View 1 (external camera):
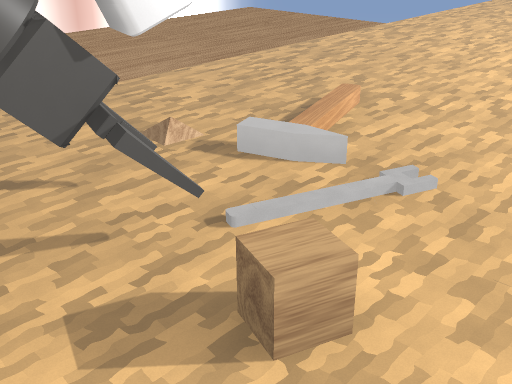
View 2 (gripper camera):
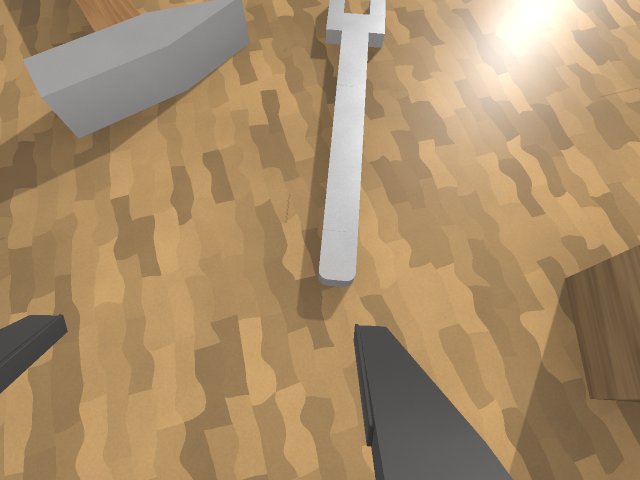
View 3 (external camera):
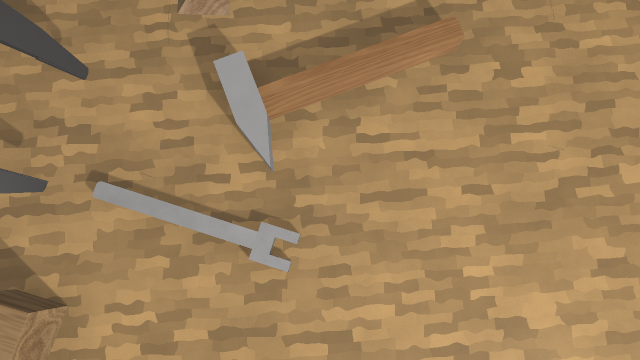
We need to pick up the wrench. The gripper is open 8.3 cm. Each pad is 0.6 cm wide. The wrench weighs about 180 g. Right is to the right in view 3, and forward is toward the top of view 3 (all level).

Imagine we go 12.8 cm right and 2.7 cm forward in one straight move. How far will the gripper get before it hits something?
All the way
